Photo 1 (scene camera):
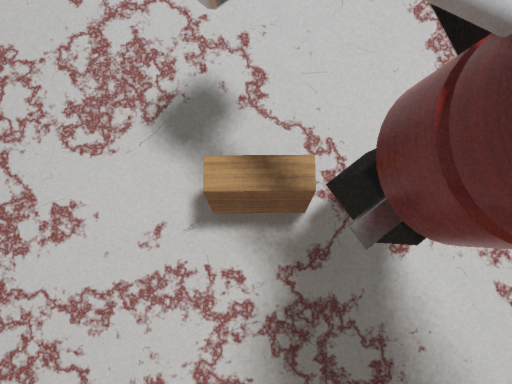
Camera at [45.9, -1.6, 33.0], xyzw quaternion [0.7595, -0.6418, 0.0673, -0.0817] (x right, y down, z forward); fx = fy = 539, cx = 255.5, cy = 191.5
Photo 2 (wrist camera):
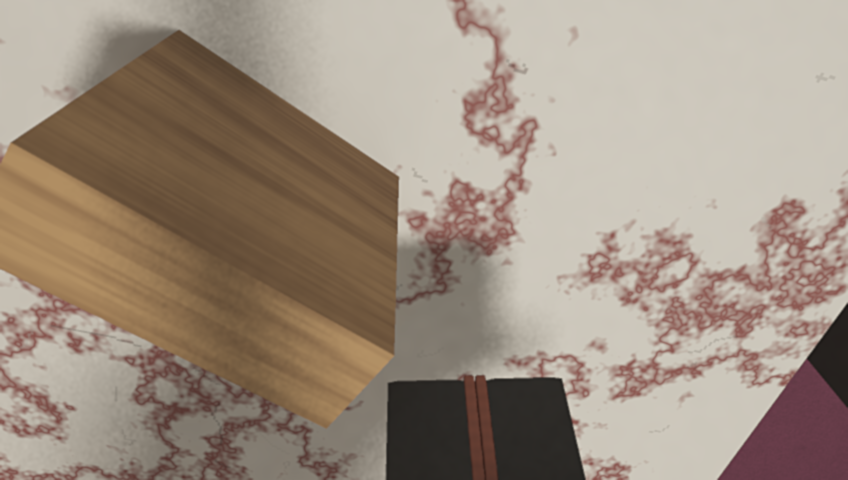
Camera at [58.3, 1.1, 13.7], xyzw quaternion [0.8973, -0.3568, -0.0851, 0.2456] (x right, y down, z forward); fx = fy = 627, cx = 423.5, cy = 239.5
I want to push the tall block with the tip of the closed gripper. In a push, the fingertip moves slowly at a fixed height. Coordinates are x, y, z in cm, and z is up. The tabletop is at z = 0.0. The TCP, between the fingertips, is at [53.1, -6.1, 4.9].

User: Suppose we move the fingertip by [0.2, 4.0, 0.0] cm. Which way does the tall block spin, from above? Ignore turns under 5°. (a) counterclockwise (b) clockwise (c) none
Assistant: a

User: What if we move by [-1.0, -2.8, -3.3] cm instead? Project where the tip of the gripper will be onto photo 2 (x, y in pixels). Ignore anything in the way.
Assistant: [501, 390]

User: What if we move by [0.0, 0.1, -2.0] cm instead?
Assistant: [460, 340]

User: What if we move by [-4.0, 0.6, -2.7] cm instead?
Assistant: [324, 397]

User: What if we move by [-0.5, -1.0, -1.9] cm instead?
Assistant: [477, 383]

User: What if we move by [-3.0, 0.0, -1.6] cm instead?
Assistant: [366, 425]
